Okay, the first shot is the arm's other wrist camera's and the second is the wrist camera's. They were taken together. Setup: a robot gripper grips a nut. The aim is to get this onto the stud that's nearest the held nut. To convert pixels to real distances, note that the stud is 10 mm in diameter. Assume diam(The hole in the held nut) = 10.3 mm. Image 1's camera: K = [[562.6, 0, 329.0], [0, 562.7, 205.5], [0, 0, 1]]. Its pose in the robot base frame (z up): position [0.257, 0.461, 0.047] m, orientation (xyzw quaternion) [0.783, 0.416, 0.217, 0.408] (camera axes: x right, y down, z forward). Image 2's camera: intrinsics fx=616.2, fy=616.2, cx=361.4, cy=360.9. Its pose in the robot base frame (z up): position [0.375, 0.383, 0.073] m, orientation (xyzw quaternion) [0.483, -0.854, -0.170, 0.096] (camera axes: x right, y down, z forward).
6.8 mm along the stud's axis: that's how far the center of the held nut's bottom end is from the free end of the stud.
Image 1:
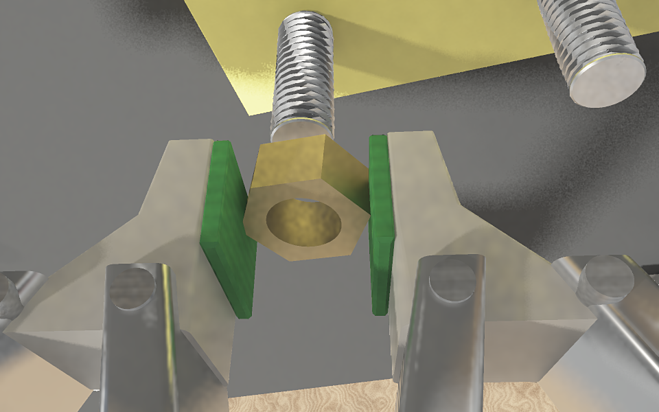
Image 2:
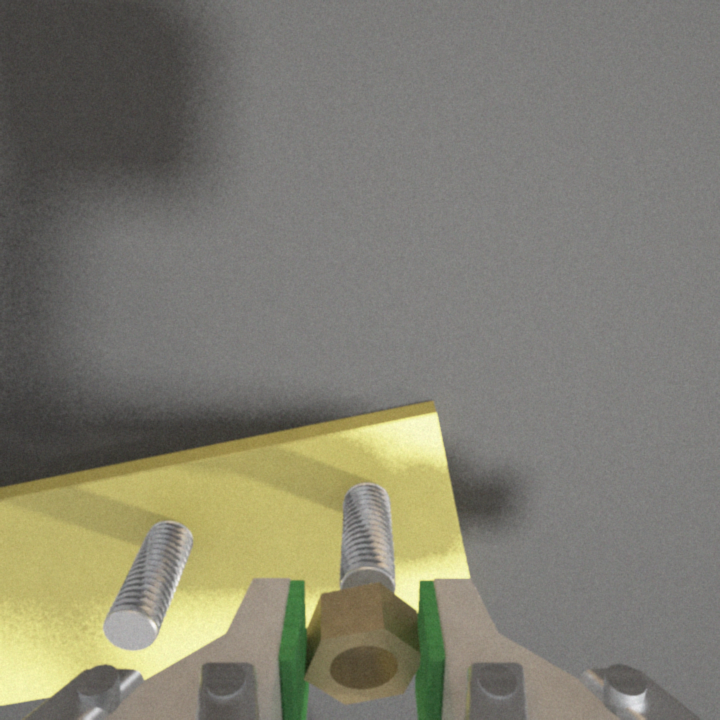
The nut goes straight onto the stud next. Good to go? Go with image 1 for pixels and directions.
No. Swing the nut's back end 4° right and 6° farther from the camera, pivoting on its leading end. Shift the nut 1.2 mm left. Then slide it straight on.
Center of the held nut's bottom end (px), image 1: [309, 178]
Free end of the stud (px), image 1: [302, 142]
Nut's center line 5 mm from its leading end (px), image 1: [306, 204]
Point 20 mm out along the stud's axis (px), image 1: [298, 256]
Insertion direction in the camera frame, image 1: [0.00, -0.82, 0.57]
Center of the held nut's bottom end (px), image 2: [360, 619]
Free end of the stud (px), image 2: [367, 590]
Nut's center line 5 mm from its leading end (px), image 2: [362, 647]
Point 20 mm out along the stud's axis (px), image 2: [369, 692]
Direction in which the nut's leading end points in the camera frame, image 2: [-0.06, -0.49, 0.87]
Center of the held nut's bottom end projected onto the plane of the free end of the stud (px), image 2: [360, 588]
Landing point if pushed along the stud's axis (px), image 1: [310, 142]
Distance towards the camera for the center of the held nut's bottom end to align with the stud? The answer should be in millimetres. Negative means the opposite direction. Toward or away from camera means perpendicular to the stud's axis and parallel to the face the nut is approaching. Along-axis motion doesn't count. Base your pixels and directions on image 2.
-0.3
